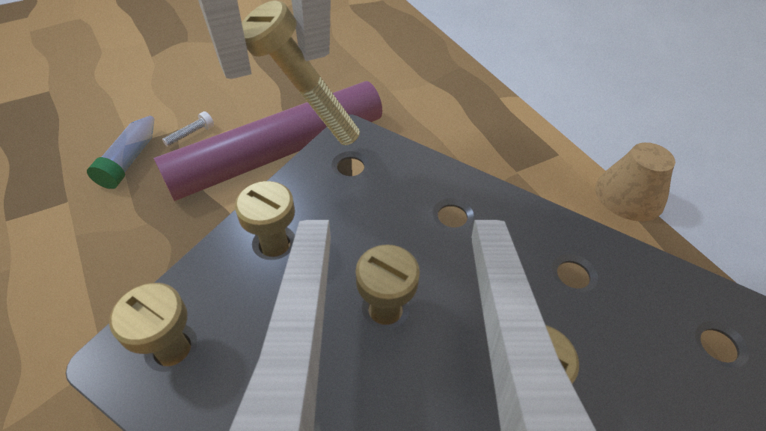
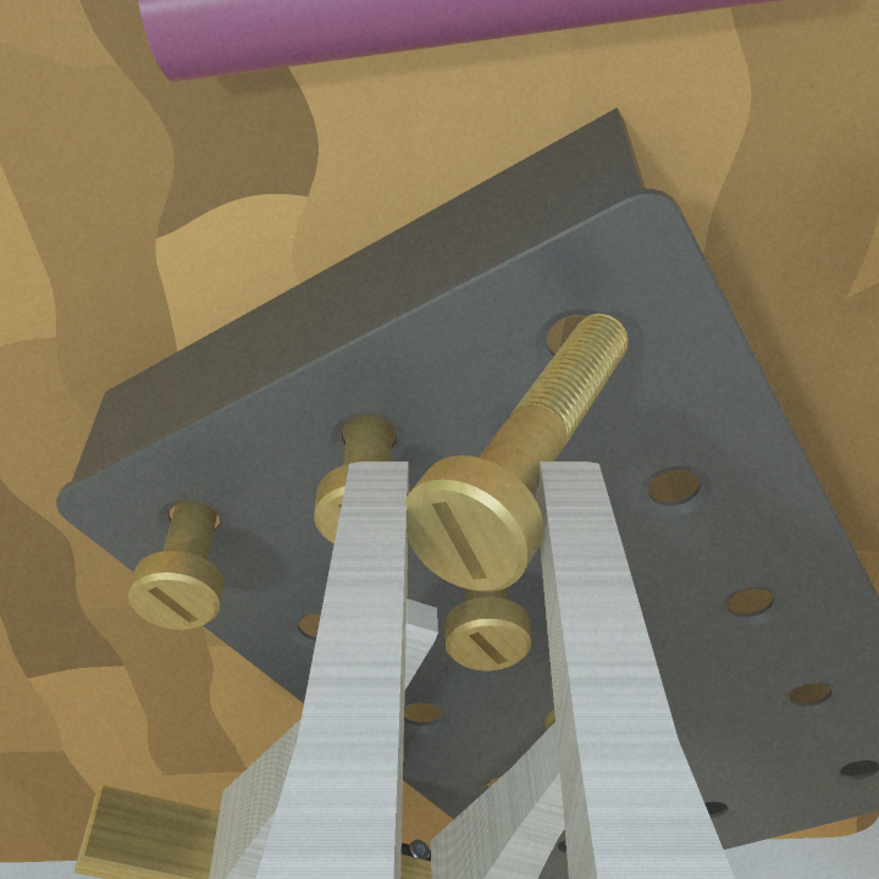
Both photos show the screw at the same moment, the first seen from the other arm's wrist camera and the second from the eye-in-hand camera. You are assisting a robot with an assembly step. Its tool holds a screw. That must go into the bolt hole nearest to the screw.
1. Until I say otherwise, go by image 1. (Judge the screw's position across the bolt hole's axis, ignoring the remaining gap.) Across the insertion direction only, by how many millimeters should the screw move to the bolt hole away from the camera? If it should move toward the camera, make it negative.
-6.6 mm
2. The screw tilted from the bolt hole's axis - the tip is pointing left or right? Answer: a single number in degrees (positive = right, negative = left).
27
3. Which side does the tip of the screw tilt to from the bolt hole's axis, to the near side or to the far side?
far side
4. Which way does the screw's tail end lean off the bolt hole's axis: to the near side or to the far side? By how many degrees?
near side, 4°
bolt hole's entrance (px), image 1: (350, 164)
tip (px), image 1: (349, 136)
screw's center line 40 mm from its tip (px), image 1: (280, 45)
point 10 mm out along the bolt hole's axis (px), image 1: (349, 141)
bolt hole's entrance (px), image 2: (576, 342)
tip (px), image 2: (603, 336)
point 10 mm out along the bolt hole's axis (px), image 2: (584, 384)
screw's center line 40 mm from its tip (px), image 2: (492, 494)
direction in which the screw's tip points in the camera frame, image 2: [0.44, -0.53, 0.73]
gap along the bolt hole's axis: 6.5 mm
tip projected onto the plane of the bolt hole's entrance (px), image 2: (597, 310)
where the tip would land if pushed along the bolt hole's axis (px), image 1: (350, 150)
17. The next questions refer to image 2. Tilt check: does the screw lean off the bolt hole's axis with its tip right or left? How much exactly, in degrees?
right, 24°
